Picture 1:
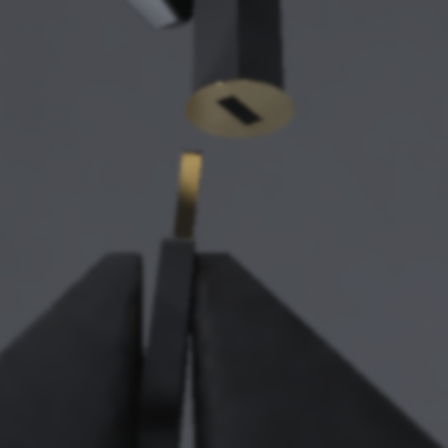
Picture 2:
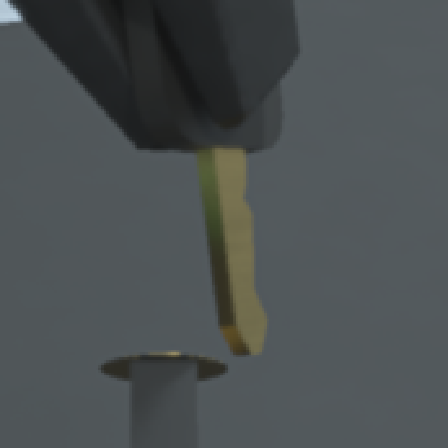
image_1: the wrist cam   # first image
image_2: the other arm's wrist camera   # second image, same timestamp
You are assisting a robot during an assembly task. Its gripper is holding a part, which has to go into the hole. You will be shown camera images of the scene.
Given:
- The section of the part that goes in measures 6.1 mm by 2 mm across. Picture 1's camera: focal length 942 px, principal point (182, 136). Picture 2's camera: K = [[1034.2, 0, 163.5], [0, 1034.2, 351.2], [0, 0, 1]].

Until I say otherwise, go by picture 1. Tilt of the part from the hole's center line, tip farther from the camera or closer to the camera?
Farther
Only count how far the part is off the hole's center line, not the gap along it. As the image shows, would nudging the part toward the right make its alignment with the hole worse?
No
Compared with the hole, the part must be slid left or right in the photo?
Right
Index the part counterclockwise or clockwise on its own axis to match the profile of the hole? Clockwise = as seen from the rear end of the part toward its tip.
Counterclockwise
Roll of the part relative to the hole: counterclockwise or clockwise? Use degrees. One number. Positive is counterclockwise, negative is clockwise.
-36
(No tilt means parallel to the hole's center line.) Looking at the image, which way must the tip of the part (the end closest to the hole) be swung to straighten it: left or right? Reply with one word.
left
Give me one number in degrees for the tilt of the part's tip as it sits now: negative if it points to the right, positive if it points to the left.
-3°
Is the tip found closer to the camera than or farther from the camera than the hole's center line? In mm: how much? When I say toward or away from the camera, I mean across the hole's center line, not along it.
7 mm farther
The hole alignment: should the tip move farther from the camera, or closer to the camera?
Closer
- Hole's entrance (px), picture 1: (239, 110)
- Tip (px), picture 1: (193, 156)
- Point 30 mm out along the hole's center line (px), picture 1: (242, 381)
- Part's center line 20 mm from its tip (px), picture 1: (177, 291)
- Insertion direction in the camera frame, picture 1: [0.02, -0.87, 0.50]
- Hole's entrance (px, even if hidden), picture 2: (164, 369)
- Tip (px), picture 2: (247, 354)
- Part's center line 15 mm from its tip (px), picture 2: (227, 199)
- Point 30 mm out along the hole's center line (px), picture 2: (164, 80)
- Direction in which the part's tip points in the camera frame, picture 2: [0.13, 0.99, 0.06]
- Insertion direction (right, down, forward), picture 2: [0.00, 0.97, -0.24]
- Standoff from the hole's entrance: 2 mm
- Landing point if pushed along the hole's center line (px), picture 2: (248, 375)
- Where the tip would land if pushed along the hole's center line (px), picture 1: (193, 140)
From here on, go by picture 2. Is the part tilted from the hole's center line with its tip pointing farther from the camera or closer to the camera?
Farther
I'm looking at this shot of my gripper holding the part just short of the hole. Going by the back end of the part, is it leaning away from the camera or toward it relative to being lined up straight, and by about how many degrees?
Toward the camera, 18°
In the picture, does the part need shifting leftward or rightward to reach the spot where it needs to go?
It needs shifting leftward.
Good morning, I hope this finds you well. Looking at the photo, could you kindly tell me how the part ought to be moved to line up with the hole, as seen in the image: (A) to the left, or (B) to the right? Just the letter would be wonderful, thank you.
A
